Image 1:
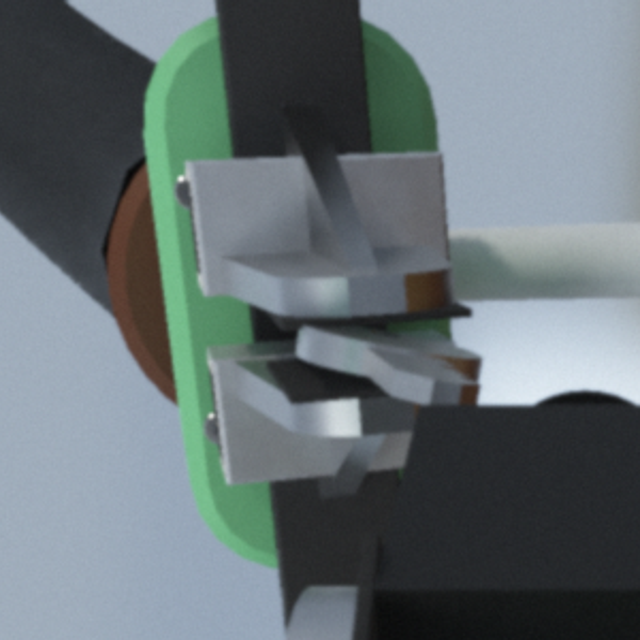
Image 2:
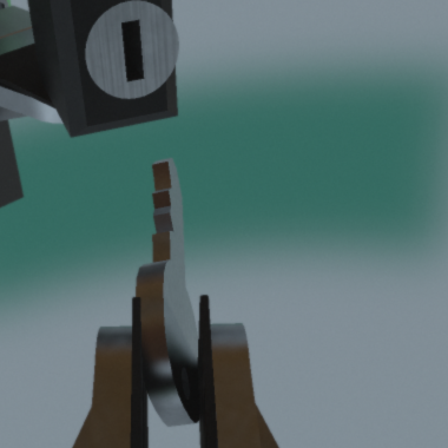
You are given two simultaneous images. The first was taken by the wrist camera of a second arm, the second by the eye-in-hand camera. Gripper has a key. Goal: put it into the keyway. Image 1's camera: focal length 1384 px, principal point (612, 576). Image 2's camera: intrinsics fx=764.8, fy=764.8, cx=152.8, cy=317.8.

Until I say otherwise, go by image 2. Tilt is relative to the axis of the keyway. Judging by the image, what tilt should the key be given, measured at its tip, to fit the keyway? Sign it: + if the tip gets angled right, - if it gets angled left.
-16°
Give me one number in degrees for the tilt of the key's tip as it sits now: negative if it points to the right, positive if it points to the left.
-16°
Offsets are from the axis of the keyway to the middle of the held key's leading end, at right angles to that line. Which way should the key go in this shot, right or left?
It should go left.
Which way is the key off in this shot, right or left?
It's off to the right.
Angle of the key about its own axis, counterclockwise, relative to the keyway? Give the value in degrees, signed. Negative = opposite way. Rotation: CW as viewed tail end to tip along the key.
15
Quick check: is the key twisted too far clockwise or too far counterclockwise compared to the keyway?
counterclockwise
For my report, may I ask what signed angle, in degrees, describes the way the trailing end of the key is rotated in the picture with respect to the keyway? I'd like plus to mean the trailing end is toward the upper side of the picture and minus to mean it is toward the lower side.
-19°
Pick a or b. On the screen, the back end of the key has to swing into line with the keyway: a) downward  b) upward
b
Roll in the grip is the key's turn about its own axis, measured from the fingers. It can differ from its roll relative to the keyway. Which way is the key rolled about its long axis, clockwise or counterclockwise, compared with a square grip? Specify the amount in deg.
counterclockwise, 14°
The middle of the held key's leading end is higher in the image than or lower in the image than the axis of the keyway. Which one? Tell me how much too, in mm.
lower, 12.6 mm
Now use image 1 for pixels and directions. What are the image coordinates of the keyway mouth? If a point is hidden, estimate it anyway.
(585, 469)
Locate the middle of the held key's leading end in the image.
(445, 395)
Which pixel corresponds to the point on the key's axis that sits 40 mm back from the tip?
(375, 344)
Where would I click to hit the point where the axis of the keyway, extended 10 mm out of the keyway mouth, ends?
(587, 412)
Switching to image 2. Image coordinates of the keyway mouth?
(132, 51)
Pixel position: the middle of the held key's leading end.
(166, 165)
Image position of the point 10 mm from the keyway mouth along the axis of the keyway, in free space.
(152, 75)
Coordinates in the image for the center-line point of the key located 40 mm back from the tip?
(172, 414)
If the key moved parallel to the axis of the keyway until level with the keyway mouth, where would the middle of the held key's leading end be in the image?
(141, 130)
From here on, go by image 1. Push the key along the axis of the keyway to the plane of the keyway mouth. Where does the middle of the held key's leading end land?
(430, 466)
